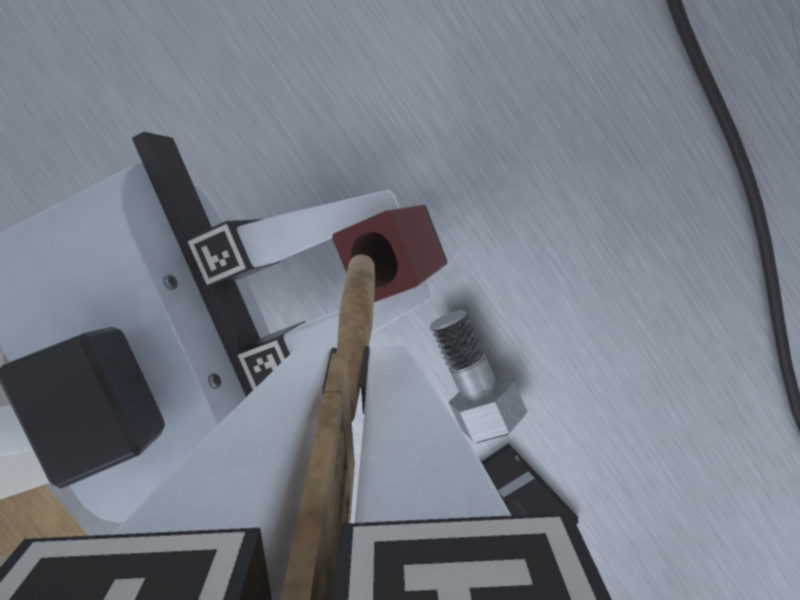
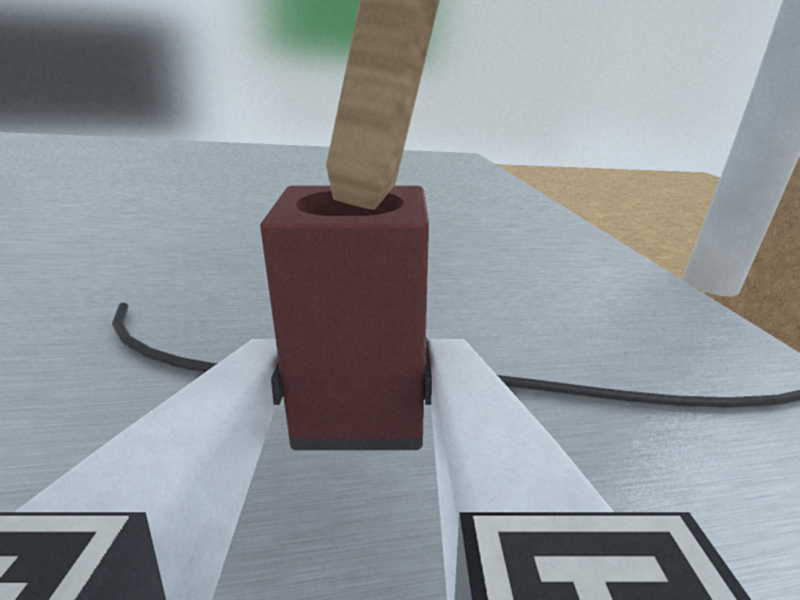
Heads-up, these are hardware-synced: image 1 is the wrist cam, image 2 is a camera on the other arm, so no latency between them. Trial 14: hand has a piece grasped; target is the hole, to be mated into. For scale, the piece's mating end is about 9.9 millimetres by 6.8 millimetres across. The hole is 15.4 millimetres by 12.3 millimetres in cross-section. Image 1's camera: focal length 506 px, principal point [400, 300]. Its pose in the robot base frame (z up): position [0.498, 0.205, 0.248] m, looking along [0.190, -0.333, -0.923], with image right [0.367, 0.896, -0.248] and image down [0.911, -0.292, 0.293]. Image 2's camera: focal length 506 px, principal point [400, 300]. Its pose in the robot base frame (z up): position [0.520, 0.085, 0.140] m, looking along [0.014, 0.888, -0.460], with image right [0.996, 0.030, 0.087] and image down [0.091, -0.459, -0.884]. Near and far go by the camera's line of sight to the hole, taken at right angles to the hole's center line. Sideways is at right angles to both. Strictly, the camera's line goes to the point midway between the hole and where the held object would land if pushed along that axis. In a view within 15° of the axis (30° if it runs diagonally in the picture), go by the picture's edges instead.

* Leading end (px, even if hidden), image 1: [362, 268]
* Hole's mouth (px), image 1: [374, 259]
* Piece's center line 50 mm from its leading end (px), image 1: [352, 348]
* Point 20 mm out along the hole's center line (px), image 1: [345, 271]
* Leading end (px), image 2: [354, 204]
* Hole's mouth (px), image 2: [349, 202]
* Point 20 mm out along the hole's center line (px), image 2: [342, 46]
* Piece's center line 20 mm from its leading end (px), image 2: [388, 48]
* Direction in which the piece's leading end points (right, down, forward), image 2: [-0.24, 0.94, 0.23]
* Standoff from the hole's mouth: 0.9 mm
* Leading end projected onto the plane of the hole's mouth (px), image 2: [354, 210]
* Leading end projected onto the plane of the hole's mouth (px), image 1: [363, 267]

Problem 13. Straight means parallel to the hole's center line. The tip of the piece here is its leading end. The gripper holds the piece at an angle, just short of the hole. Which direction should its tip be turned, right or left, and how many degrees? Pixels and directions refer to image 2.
Right, 15 degrees

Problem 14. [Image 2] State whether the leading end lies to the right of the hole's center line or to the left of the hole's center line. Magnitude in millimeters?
Right, 0.6 mm

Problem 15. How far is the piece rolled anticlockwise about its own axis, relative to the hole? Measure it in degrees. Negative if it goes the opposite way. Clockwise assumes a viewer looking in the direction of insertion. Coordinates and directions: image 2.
-22

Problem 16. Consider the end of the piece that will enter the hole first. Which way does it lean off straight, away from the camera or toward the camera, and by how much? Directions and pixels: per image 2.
Toward the camera, 13°

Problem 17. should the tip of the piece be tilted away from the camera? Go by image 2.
yes

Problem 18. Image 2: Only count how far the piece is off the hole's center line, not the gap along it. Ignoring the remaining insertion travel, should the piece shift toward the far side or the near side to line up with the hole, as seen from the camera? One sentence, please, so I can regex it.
It should shift toward the far side.

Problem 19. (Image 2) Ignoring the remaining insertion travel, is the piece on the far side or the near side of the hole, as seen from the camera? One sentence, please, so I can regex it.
It is on the near side.
